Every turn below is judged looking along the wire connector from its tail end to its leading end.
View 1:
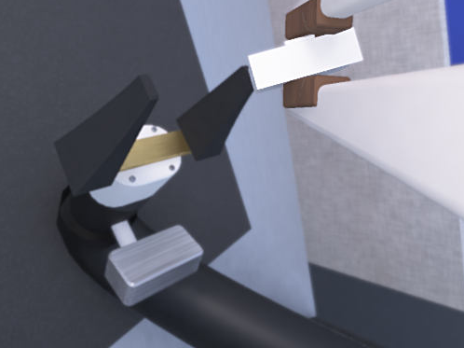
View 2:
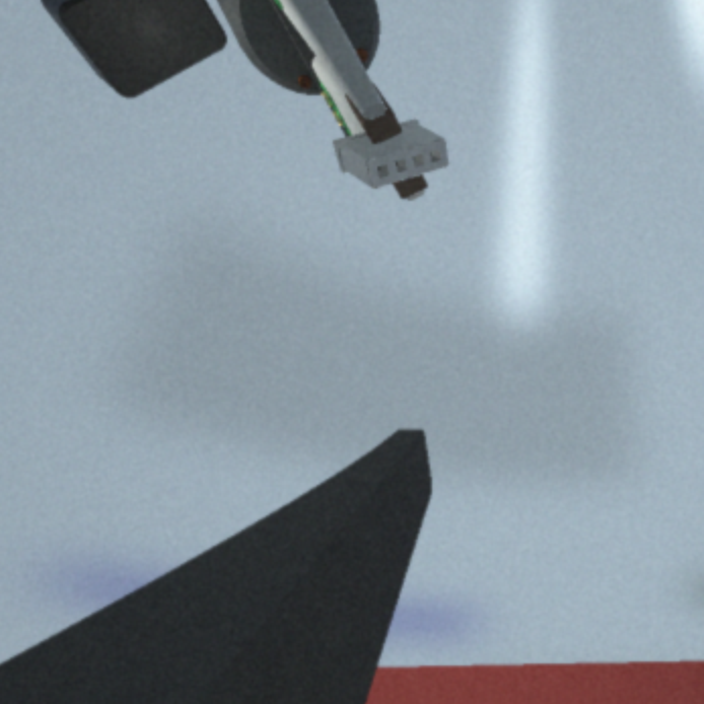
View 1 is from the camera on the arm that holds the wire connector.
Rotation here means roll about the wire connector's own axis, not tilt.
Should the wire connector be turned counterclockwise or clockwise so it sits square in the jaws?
Clockwise
